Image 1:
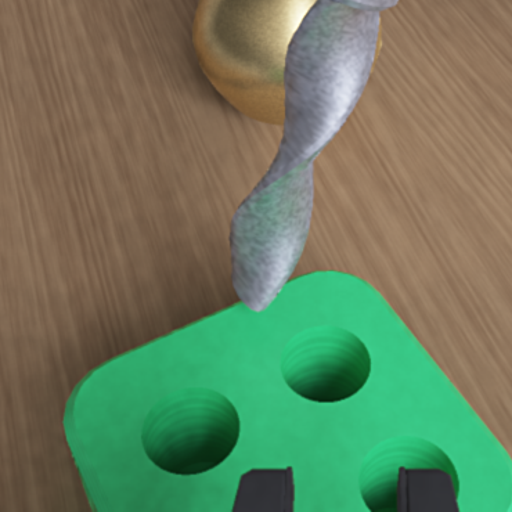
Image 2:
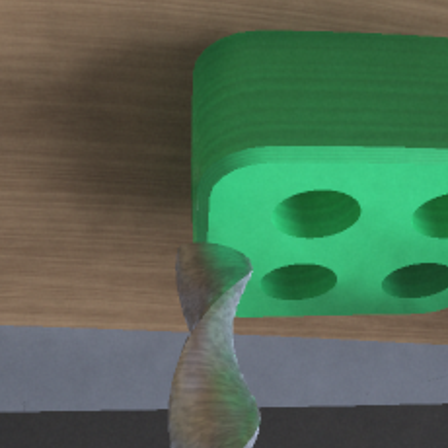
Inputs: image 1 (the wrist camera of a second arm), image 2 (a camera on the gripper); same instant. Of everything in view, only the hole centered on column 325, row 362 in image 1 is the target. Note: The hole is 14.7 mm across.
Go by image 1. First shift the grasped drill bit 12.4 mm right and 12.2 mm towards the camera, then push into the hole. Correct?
No. Tilt the grasped drill bit's rear end 17.2° left and 13.6° towards the camera, pivoting on its leading end. Then make that move, and guide it straight in.
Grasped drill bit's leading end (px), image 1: (249, 286)
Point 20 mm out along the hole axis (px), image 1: (329, 284)
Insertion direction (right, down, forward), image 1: [-0.04, 0.71, 0.70]
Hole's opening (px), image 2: (316, 215)
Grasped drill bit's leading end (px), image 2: (214, 257)
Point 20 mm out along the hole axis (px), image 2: (329, 326)
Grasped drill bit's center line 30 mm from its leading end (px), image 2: (214, 394)
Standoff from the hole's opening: 4.7 mm
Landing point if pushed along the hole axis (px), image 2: (212, 232)
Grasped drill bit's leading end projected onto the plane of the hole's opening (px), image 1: (250, 303)
